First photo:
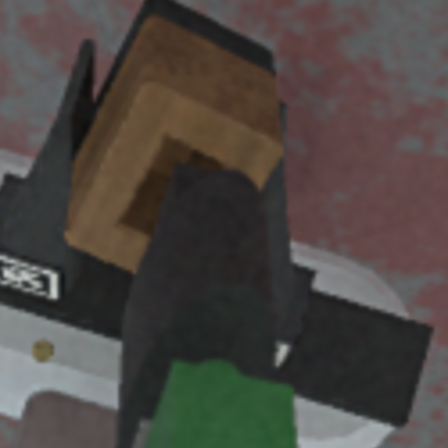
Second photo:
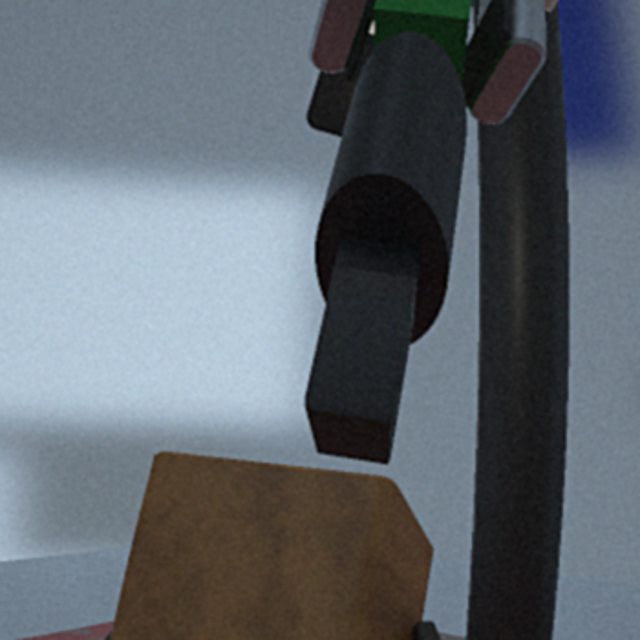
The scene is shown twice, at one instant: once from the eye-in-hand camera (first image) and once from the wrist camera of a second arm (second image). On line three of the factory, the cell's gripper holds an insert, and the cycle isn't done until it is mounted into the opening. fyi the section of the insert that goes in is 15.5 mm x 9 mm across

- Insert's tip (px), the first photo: x=191, y=215
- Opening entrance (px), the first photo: x=171, y=196
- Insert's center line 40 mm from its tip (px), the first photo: x=192, y=393
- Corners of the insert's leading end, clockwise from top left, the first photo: x=176, y=161, x=236, y=177, x=206, y=265, x=148, y=252
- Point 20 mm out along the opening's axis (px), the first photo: x=170, y=273
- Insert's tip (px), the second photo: x=350, y=439
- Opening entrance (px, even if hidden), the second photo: x=312, y=506
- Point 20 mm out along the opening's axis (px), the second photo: x=347, y=332
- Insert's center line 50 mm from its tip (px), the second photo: x=412, y=116
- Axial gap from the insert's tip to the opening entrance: 8.6 mm
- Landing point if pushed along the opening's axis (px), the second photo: x=335, y=515
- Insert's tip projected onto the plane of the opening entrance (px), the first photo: x=191, y=184
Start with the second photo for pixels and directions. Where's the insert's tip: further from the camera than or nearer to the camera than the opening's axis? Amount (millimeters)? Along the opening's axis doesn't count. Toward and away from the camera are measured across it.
Further, 2.5 mm
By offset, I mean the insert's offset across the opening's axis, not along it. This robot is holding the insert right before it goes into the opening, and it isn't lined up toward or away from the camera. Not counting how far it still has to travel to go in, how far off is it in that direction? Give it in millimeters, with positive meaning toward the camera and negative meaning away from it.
-2.5 mm
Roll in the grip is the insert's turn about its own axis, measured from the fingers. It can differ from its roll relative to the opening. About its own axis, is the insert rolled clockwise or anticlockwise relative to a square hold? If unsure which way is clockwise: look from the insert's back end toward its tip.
Clockwise
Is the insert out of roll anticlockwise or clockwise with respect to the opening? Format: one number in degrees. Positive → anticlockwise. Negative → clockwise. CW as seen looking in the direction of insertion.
11
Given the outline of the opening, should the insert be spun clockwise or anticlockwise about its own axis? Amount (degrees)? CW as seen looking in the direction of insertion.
Clockwise, 11°
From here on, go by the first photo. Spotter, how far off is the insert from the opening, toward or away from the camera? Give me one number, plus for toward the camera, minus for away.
+2.1 mm
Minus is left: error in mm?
2.9 mm
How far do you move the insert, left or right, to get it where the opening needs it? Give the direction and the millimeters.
2.9 mm left
